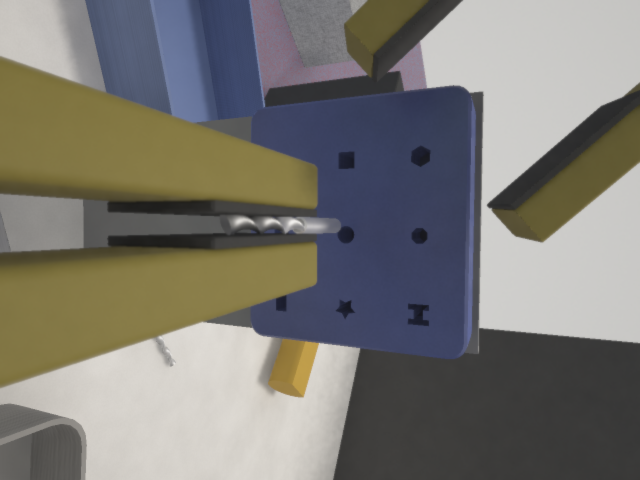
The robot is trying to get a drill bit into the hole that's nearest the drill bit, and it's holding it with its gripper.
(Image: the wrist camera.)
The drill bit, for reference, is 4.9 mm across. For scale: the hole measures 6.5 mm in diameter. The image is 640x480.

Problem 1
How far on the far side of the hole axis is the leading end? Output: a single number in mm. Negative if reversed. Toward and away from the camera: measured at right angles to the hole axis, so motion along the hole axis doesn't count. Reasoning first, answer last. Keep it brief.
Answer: Leading end at (334, 225), hole at (345, 234)
Gap along the axis ≈ 9.6 mm
Pushed straight in, it lands at (344, 225)
Its miss has a component of 1.1 px further from the camera
Scale that way ≈ 2.58 px/mm
Offset = 1.1 / 2.58 = 0.4 mm
So: +0.4
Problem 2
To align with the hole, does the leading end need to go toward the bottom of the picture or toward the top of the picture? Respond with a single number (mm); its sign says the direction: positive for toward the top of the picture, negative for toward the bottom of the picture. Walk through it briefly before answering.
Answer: Leading end at (334, 225), hole at (345, 234)
Gap along the axis ≈ 9.6 mm
Pushed straight in, it lands at (344, 225)
Its miss has a component of 9.0 px toward the top of the picture
Scale that way ≈ 2.75 px/mm
Offset = 9.0 / 2.75 = 3.3 mm
So: -3.3
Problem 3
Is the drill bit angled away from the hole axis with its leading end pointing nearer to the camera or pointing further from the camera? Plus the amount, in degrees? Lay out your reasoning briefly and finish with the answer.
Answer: If it were straight, the drill bit would be seen about 21° from end-on
It's seen about 21° from end-on
Its back end leans 21 - 21 = 0°
So: 0°
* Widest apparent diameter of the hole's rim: 18 px
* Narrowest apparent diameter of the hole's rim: 17 px
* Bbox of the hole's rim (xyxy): [337, 226, 354, 243]
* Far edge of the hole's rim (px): (337, 234)
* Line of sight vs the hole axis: 20°
